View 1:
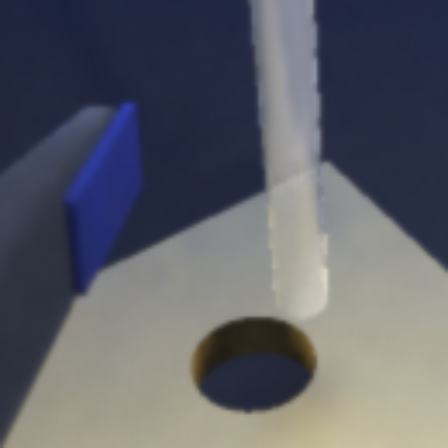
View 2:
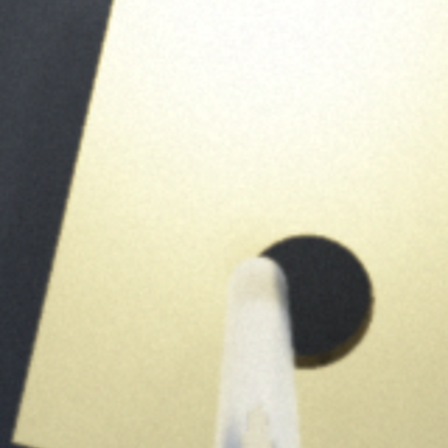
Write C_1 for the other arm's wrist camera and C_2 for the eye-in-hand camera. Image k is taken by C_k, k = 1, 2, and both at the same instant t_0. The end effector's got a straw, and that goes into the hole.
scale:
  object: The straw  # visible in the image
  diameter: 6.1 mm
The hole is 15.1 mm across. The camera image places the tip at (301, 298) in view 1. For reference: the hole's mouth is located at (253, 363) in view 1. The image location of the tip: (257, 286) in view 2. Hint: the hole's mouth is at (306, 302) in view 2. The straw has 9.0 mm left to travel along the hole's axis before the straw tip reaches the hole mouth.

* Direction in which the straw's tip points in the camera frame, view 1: [-0.02, 0.72, 0.69]
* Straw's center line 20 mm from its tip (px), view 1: (293, 173)
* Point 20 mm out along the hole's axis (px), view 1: (242, 245)

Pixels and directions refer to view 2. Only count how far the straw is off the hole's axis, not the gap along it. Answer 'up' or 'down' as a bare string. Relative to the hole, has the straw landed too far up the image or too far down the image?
up

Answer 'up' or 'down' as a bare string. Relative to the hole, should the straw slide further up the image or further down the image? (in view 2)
down
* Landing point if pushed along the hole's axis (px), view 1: (305, 349)
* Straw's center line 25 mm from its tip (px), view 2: (257, 338)
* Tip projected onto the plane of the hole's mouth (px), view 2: (258, 271)
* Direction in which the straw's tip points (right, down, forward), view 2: [0.00, -0.38, 0.92]
